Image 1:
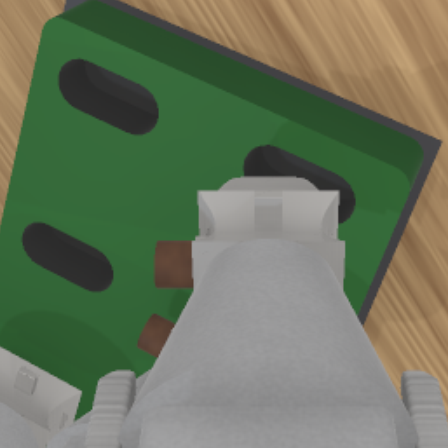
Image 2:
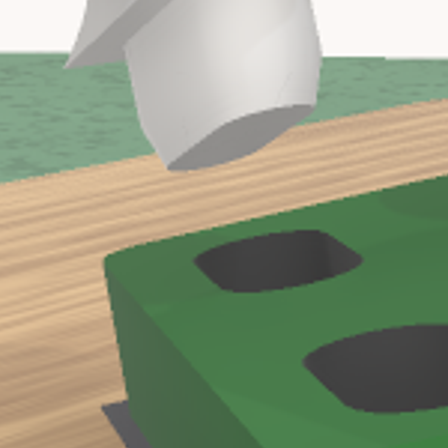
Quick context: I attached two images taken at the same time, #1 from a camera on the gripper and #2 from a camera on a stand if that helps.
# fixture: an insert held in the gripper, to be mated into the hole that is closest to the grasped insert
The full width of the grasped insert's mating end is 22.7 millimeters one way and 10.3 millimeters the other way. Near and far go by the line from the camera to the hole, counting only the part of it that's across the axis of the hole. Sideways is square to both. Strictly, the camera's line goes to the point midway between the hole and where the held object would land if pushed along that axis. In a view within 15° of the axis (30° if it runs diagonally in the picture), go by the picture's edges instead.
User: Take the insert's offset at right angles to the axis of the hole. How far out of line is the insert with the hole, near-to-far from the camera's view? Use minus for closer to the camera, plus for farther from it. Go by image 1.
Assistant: -1 mm

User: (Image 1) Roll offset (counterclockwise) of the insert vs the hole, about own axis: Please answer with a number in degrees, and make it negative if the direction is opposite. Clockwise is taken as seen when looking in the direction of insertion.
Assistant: +16

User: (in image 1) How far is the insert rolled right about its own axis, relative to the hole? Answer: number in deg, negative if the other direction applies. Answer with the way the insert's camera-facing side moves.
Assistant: -16

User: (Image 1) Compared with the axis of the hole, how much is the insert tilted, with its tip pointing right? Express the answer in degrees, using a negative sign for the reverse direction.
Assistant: -20
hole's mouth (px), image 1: [298, 185]
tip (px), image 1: [268, 195]
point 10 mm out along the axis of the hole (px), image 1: [282, 207]
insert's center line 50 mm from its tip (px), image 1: [268, 400]
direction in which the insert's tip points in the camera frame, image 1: [0.00, -0.41, 0.91]
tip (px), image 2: [238, 139]
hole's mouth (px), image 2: [275, 260]
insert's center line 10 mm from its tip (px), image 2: [214, 23]
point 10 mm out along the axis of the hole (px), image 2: [256, 145]
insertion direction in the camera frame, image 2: [0.22, 0.92, 0.32]
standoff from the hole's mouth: 11 mm
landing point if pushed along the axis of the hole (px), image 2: [260, 271]
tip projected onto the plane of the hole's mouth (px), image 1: [286, 170]

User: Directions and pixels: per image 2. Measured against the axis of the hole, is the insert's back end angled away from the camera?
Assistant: yes

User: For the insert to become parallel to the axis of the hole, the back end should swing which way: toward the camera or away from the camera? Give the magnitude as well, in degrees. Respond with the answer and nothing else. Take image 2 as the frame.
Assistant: toward, 20°
